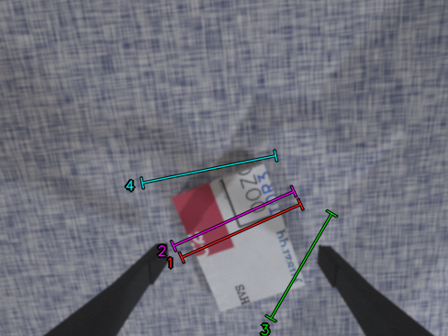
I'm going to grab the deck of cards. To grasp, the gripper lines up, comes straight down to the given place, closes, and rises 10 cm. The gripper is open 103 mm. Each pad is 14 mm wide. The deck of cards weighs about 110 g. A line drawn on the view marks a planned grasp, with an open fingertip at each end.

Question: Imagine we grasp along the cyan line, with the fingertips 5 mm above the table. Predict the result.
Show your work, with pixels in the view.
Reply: Open fingertips: (142, 182) and (275, 155)
Way in: clear.
The fingers overlap it by 15 mm from their tips.
They meet a corner or a slope.
That's too steep for friction to hold.
Answer: It slips out as the fingers close.
